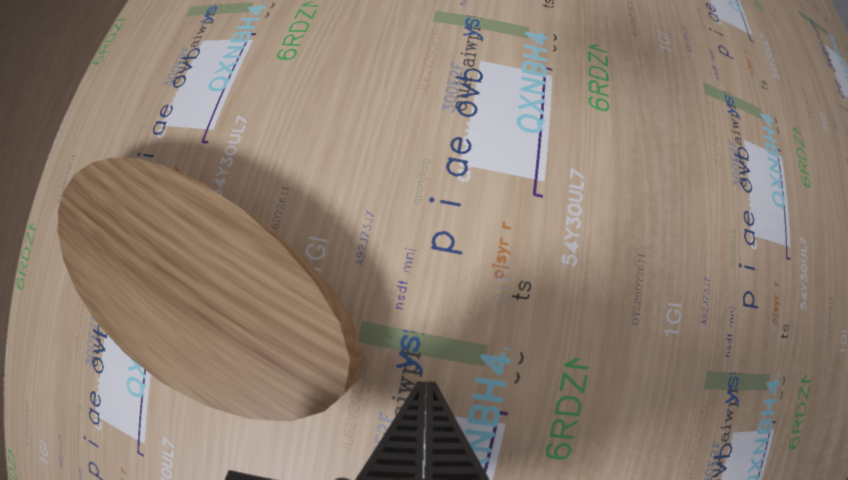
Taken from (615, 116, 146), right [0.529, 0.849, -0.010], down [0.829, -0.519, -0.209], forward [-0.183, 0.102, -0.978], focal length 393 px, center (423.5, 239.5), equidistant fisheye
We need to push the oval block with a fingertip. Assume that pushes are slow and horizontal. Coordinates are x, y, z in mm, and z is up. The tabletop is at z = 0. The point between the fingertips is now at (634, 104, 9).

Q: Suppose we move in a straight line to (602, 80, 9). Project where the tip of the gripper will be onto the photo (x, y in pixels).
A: (321, 344)

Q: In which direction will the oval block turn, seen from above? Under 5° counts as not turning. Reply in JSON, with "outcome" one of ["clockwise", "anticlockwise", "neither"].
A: {"outcome": "neither"}
